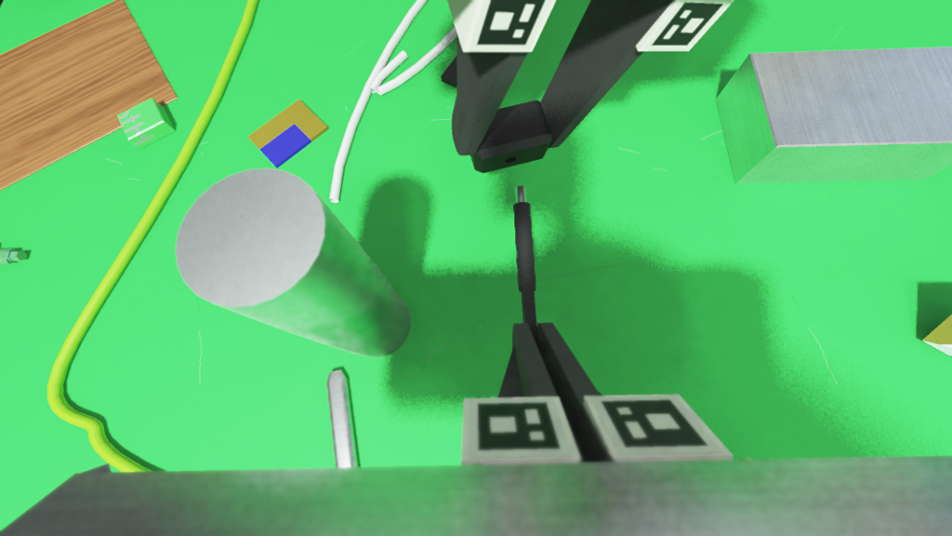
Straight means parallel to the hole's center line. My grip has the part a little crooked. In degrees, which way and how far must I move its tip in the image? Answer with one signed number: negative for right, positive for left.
12°
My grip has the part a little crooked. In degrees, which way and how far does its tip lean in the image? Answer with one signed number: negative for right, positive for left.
-12°
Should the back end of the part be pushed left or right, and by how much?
Right, 12°
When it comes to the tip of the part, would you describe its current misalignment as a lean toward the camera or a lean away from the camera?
Away
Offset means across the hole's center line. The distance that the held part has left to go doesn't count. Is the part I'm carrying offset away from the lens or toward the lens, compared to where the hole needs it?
It's offset away from the lens.
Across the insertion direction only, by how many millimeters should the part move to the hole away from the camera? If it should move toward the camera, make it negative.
-3.8 mm
